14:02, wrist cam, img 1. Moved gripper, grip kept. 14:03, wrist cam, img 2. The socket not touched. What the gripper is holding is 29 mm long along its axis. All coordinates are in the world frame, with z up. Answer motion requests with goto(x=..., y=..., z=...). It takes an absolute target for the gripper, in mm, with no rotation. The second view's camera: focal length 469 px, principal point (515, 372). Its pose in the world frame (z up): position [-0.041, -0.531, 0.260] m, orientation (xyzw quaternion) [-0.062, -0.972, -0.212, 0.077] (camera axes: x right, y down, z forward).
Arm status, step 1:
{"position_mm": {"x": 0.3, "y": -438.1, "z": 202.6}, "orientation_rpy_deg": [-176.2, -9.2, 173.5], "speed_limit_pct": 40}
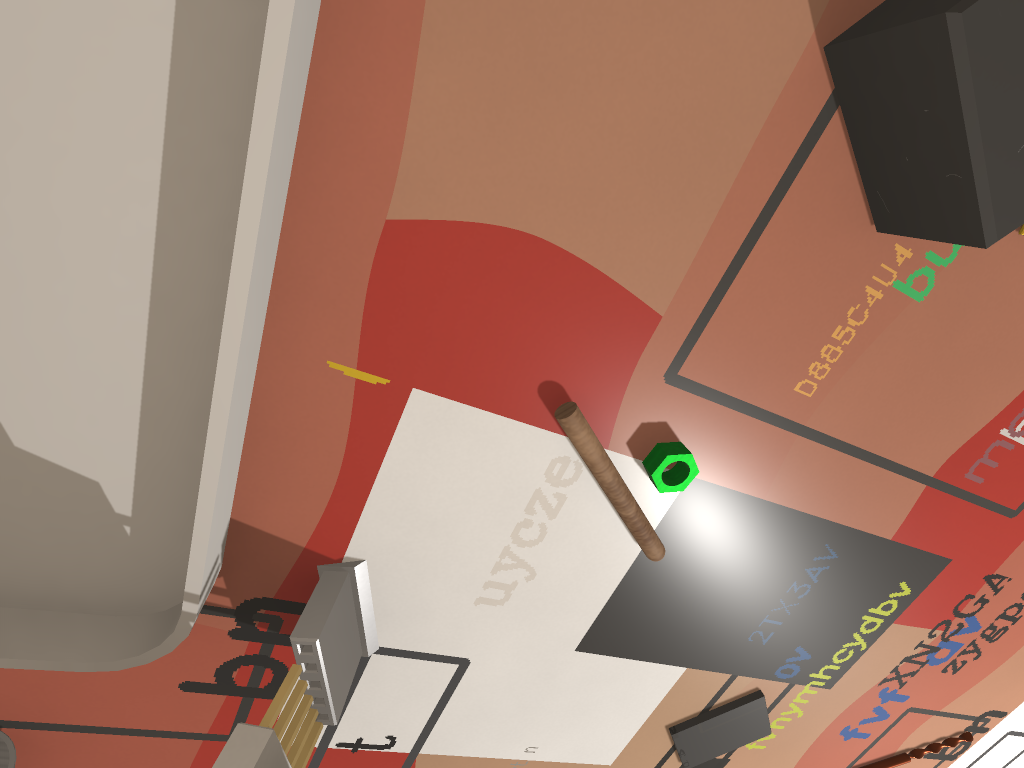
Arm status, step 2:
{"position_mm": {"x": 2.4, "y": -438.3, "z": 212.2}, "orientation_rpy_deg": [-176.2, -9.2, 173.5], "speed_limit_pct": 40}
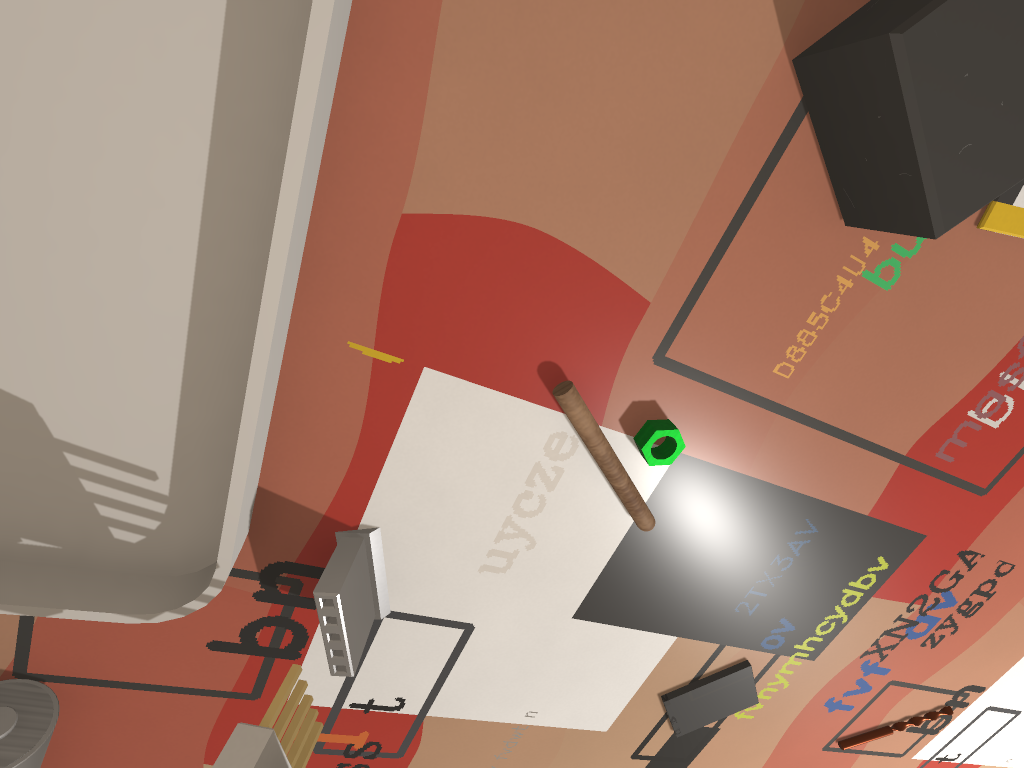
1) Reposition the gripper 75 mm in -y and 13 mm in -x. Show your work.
Now at {"x": 2.4, "y": -438.3, "z": 212.2}
Move by {"x": -13.0, "y": -75.0, "z": 0.0}
x: 2.4 - 13.0 = -10.6
y: -438.3 - 75.0 = -513.3
z: 212.2 + 0.0 = 212.2
Answer: goto(x=-10.6, y=-513.3, z=212.2)
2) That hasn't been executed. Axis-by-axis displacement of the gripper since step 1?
{"x": 2.1, "y": -0.2, "z": 9.6}
